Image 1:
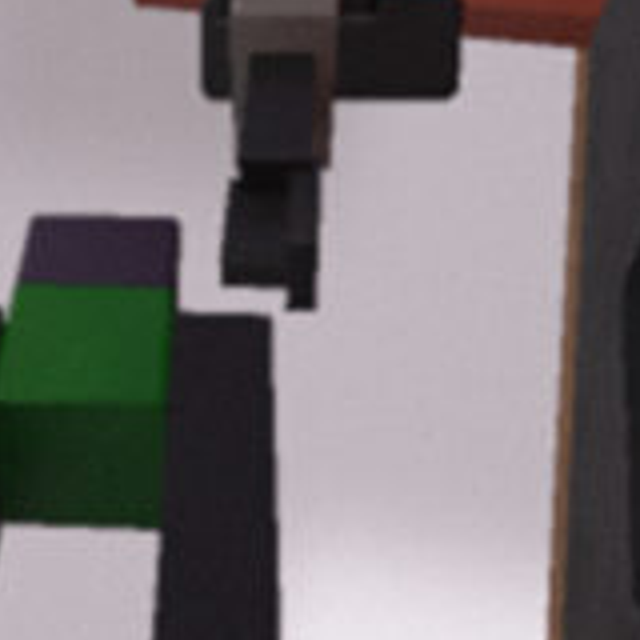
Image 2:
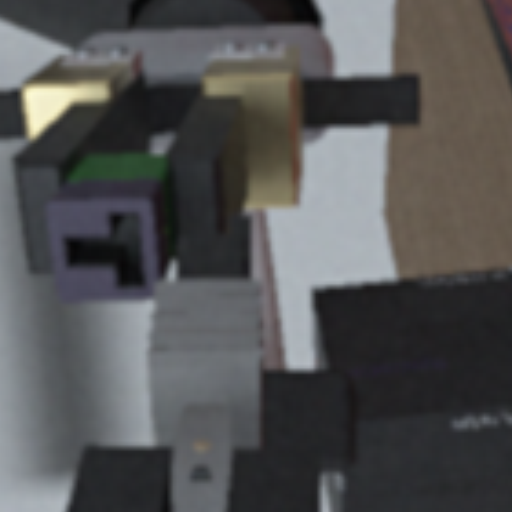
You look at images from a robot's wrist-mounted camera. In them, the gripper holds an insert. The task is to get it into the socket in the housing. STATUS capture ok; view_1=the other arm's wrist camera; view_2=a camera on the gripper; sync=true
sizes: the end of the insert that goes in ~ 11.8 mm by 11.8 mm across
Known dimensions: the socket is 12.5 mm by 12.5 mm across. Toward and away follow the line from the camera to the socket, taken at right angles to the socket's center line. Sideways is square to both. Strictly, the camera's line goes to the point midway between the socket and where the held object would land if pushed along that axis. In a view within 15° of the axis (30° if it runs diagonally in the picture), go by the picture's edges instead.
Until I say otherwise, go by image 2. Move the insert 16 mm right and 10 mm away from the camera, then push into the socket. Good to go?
No. That move goes the wrong way. Swing the insert's rear end 7.5 degrees left and 6.5 degrees towards the camera, pivoting on its tip. Turn it 3.0 degrees counterclockwise, as seen from its rear end. Shift the insert 16 mm left and 10 mm away from the camera. Then push it straight in.
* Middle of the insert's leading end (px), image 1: (268, 277)
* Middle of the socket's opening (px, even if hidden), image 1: (106, 277)
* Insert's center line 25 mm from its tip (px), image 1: (278, 146)
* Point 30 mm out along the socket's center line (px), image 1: (124, 151)
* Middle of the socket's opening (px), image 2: (103, 251)
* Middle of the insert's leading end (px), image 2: (216, 246)
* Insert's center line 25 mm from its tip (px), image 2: (213, 322)
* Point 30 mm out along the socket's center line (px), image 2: (66, 315)
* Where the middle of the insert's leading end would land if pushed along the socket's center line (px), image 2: (217, 241)
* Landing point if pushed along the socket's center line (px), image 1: (268, 290)
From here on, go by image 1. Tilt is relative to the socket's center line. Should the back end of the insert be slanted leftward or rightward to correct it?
It should be slanted leftward.
